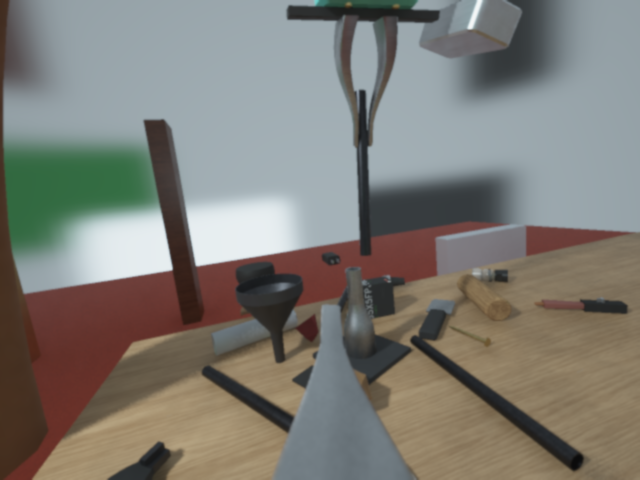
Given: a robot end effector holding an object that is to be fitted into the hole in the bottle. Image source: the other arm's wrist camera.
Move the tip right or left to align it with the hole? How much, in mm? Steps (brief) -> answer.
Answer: Tip at (365, 255), hole at (353, 269)
Gap along the axis ≈ 12.2 mm
Pushed straight in, it lands at (367, 268)
Its miss has a component of 13.9 px right
Scale that way ≈ 1.14 px/mm
Offset = 13.9 / 1.14 = 12.2 mm
=> Left, 12.2 mm

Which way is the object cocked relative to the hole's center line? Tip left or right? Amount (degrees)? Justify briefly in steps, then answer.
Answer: Tip at (365, 255)
50 mm back along its center line: (363, 197)
If it were straight, that would be at (360, 197)
The difference has a component of 3.3 px right
At about 1.19 px/mm, that's 3.3 / 1.19 = 2.8 mm
Its upper end leans asin(2.8 / 50) = 3° that way, so its tip points left
=> Left, 3 deg

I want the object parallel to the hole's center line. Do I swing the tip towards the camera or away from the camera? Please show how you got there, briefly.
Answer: If it were straight, the object would be seen about 78° from end-on
It's seen about 82° from end-on
Its upper end leans 82 - 78 = 4° away from the camera, so its tip points towards the camera
=> Away
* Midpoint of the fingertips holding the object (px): (362, 147)
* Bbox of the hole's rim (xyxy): [347, 267, 359, 270]
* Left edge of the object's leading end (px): (360, 255)
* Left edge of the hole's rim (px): (347, 269)
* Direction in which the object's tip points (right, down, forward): [0.05, 1.00, 0.09]
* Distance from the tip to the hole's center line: 12.4 mm
